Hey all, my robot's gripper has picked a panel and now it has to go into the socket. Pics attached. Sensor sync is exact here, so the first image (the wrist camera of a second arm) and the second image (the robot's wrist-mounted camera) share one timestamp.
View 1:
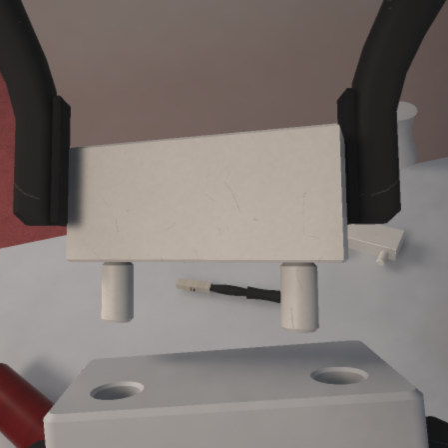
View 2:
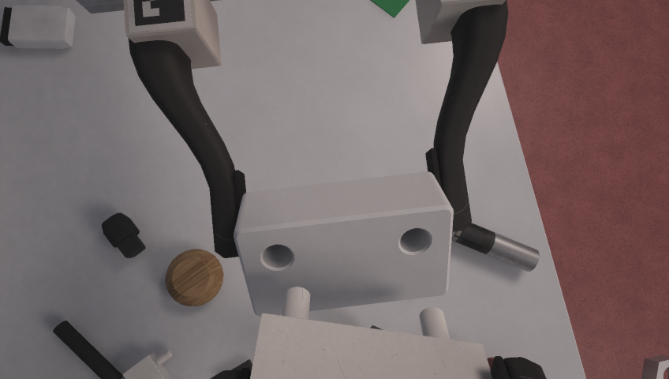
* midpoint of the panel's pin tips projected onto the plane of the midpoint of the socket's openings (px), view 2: (362, 285)
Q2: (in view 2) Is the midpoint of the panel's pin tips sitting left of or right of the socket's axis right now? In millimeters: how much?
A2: 2.3 mm right
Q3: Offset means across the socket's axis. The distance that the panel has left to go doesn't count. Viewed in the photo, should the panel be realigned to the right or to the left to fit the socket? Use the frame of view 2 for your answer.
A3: Left
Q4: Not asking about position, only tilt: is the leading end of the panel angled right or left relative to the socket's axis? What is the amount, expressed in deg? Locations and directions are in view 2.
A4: 5 deg right
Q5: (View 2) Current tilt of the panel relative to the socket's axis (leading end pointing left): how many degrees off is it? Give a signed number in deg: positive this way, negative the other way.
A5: -5
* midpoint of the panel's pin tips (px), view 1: (202, 325)
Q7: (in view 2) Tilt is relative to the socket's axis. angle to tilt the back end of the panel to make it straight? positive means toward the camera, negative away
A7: +4°
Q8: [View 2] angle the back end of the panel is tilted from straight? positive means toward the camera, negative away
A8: -4°
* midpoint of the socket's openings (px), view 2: (346, 249)
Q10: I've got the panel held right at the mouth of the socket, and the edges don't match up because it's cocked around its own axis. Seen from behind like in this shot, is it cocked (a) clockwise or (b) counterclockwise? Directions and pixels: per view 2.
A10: a
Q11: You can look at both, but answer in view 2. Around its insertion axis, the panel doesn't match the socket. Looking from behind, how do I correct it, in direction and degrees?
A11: Counter-clockwise by 17°
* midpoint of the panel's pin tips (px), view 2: (365, 303)
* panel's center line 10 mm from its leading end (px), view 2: (368, 342)
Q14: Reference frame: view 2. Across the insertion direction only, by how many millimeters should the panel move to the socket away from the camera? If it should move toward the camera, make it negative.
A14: -11.6 mm
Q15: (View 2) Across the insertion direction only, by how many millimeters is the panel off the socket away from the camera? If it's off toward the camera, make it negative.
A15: +11.6 mm
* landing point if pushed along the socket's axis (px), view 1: (205, 361)
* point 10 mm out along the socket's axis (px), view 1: (219, 312)
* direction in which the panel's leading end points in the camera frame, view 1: [0.00, 1.00, -0.10]
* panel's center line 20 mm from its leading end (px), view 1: (201, 204)
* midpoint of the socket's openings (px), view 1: (226, 382)
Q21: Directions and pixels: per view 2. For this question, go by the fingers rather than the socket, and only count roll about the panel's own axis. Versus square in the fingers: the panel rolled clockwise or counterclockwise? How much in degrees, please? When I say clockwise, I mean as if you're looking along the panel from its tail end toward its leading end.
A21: 17 deg clockwise
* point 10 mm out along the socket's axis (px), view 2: (351, 280)
